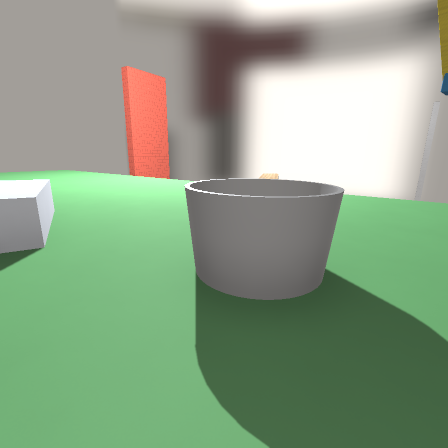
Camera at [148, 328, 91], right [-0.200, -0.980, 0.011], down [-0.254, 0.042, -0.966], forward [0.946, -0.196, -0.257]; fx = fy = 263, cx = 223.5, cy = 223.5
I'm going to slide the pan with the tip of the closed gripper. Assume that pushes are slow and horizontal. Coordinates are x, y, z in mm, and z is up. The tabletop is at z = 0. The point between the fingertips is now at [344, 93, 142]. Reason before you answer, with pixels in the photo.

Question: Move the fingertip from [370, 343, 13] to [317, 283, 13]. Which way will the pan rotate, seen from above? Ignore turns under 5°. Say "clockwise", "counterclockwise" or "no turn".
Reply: Center of mass: [260, 231]
Path: [155, 246] to [238, 266]
Looking along the push, its line passes 43 mm right of the center of mass.
Pushing on the right turns it counterclockwise.
Answer: counterclockwise
